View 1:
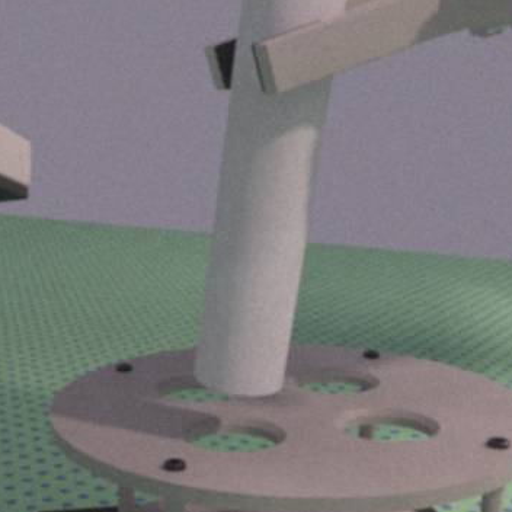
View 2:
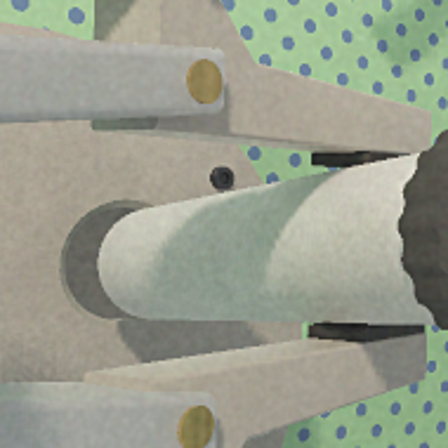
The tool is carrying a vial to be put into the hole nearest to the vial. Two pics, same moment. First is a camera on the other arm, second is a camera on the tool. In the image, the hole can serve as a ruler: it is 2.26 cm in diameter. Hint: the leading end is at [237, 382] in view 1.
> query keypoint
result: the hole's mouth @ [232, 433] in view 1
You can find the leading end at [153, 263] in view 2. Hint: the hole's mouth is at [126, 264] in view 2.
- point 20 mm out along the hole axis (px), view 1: [234, 354]
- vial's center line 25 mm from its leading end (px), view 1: [252, 280]
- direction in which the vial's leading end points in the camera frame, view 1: [-0.10, 0.92, 0.39]
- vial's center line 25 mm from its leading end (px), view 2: [207, 258]
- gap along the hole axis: 13.1 mm
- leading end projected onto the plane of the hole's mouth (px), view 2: [123, 259]
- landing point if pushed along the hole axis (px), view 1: [236, 434]
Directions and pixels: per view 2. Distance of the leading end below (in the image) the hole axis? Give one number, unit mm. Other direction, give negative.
-0.8
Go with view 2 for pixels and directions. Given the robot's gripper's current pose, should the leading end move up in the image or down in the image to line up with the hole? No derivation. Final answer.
down
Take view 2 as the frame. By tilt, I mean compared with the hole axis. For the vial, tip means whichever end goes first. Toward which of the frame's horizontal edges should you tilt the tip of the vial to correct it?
Toward the top edge
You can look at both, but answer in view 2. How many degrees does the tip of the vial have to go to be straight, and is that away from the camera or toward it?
6°, toward the camera
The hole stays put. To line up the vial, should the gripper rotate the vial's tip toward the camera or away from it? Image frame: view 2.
Rotate the tip 6° toward the camera.
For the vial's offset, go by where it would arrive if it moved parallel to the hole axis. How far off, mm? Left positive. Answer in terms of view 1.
-0.8 mm
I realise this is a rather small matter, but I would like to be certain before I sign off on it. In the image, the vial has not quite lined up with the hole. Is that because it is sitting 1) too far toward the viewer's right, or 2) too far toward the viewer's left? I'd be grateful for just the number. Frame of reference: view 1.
1
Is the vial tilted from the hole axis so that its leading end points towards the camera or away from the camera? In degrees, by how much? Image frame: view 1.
3° away
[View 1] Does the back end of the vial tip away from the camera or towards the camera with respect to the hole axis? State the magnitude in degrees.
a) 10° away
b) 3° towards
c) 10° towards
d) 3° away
b
